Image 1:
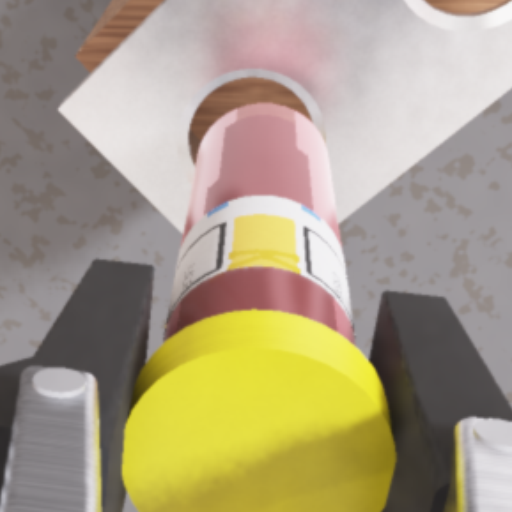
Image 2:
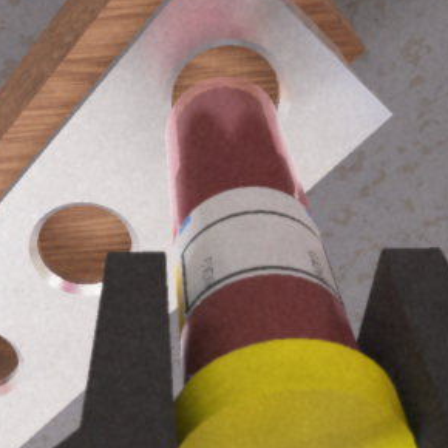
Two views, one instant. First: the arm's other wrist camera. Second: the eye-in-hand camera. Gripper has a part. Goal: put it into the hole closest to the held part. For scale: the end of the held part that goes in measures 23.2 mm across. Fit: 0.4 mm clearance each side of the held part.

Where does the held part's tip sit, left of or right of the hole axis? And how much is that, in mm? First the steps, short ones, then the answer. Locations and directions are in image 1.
Tip at (261, 165), hole at (250, 143)
Gap along the axis ≈ 12.6 mm
Pushed straight in, it lands at (262, 143)
Its miss has a component of 11.7 px right
Scale that way ≈ 5.35 px/mm
Offset = 11.7 / 5.35 = 2.2 mm
Answer: right, 2.2 mm
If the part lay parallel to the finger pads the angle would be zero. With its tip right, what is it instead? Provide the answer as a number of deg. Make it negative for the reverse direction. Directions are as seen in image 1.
0
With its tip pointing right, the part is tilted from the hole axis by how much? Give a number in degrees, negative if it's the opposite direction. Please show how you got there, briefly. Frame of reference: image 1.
Tip at (261, 165)
50 mm back along its center line: (259, 290)
If it were straight, that would be at (259, 290)
The difference has a component of 0.0 px left
At about 7.44 px/mm, that's 0.0 / 7.44 = 0.0 mm
Its tail end leans asin(0.0 / 50) = 0° that way
Answer: 0
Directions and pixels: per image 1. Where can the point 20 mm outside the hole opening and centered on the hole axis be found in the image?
(248, 180)
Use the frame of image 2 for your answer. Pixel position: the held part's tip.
(221, 130)
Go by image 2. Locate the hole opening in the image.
(226, 104)
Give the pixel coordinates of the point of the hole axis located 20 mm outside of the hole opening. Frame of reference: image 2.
(235, 145)
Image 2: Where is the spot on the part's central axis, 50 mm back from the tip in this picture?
(250, 271)
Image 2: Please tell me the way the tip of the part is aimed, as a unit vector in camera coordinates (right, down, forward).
[-0.01, -0.65, 0.76]
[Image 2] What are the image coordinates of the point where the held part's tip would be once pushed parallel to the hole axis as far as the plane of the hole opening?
(216, 105)
